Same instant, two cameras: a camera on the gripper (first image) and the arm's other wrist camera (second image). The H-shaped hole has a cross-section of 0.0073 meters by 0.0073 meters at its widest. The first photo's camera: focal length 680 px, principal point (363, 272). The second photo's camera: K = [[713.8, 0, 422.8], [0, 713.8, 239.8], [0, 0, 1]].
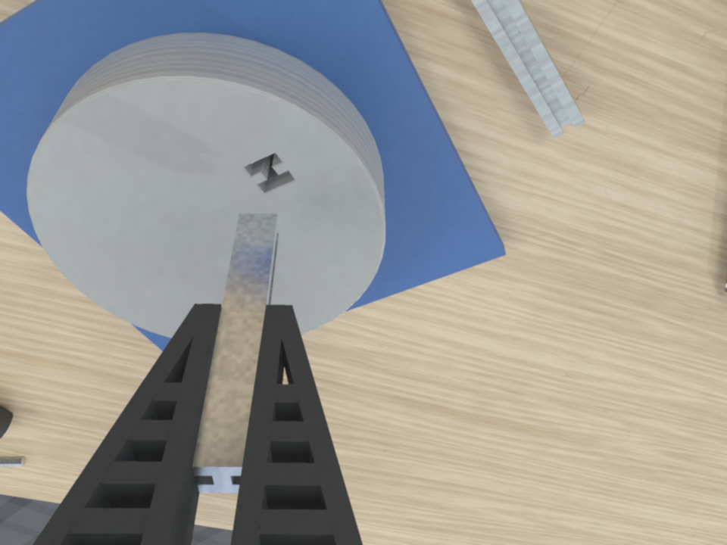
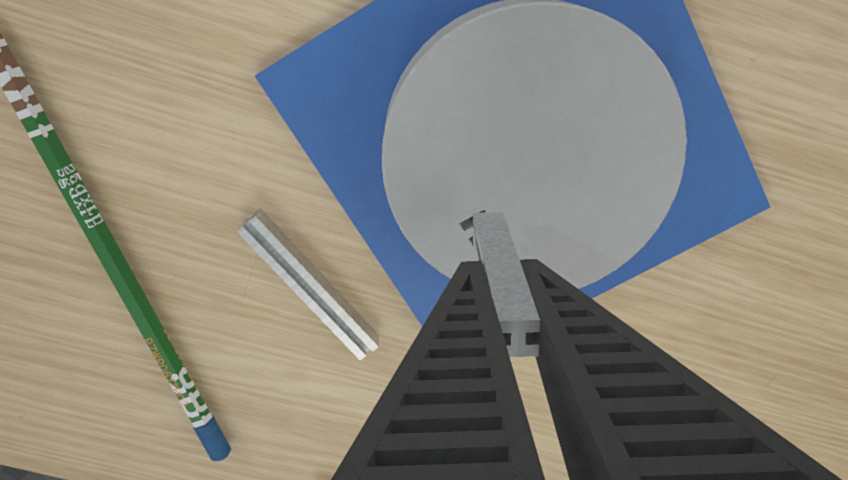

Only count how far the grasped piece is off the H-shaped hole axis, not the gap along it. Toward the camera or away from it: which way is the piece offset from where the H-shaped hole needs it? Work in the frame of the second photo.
Toward
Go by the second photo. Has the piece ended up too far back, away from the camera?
No
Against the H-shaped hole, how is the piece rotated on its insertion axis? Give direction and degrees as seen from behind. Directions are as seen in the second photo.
Clockwise 29°
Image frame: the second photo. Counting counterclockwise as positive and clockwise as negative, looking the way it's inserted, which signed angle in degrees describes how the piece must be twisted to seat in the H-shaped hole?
29°
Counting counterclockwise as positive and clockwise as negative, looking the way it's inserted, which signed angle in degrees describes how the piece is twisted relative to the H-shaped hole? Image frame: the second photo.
-29°
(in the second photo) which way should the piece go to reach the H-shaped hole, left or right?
left
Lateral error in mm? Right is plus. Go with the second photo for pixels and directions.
2 mm
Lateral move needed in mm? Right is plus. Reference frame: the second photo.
-2 mm
